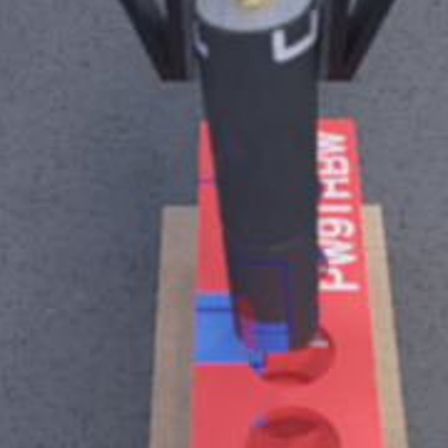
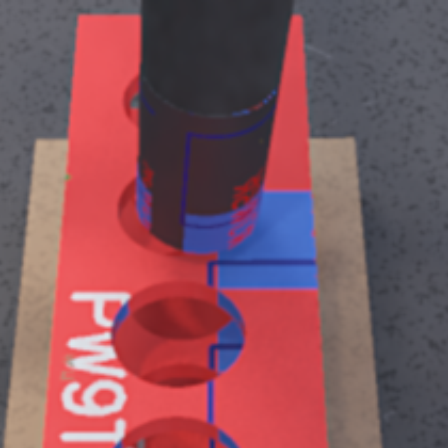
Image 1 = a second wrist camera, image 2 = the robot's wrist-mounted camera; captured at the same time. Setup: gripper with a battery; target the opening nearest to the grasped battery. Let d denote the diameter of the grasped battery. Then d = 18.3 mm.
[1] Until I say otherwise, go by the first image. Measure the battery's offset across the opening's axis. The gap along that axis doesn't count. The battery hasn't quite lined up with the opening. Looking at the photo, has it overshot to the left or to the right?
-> It has overshot to the left.
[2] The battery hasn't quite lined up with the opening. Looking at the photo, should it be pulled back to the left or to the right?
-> It should be pulled back to the right.
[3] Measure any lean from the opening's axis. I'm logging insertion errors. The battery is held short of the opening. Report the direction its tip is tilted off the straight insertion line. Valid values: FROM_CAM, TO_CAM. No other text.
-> TO_CAM
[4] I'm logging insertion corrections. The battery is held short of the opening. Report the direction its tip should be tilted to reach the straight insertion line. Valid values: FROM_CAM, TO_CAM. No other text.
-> FROM_CAM
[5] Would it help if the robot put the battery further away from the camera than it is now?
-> No
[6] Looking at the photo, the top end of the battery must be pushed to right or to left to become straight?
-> right
